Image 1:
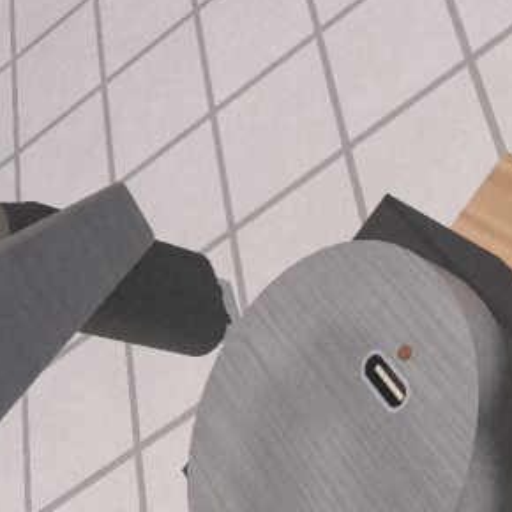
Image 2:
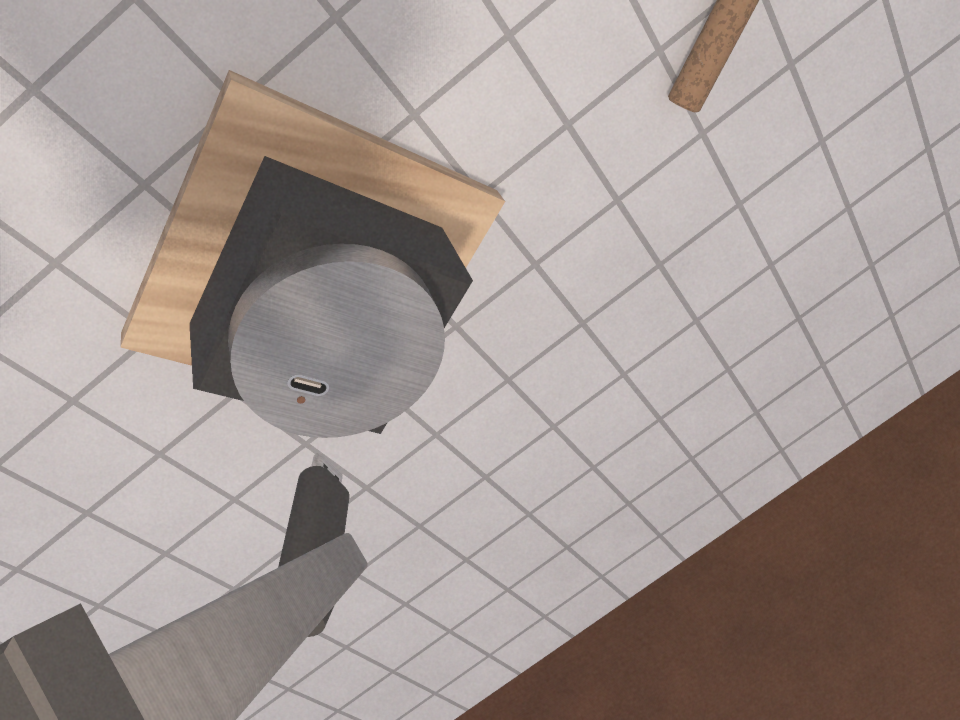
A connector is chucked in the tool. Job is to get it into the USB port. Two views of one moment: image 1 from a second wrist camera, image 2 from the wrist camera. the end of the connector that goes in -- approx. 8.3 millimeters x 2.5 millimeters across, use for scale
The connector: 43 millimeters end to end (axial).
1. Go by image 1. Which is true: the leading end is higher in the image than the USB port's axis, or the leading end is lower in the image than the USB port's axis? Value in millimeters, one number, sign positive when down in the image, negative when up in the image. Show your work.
Leading end at (230, 313), USB port at (385, 380)
Gap along the axis ≈ 28.9 mm
Pushed straight in, it lands at (383, 381)
Its miss has a component of 1.8 px down in the image
Scale that way ≈ 8.02 px/mm
Offset = 1.8 / 8.02 = 0.2 mm
Answer: 0.2
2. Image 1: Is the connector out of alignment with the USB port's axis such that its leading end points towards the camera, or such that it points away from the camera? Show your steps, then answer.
If it were straight, the connector would be seen about 49° from end-on
It's seen about 34° from end-on
Its rear end leans 49 - 34 = 15° towards the camera, so its leading end points away from the camera
Answer: away
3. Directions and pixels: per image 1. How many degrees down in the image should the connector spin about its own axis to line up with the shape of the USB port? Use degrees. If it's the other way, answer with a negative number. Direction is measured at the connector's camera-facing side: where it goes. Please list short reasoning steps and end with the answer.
Across its leading end, its midline runs from (221, 281) to (240, 345)
Matched to the USB port, that would run from (210, 291) to (251, 335)
So it's rolled about 25° down in the image
Answer: -25
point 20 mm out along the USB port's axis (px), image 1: (282, 334)
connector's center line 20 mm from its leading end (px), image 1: (130, 286)
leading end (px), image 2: (328, 465)
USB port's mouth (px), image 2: (308, 385)
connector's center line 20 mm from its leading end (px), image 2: (316, 528)
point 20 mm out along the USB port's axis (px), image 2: (321, 439)
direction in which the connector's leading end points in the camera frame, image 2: [-0.05, -0.49, 0.87]
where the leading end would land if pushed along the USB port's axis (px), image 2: (309, 384)
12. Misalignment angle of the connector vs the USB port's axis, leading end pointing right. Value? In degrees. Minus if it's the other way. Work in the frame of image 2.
14
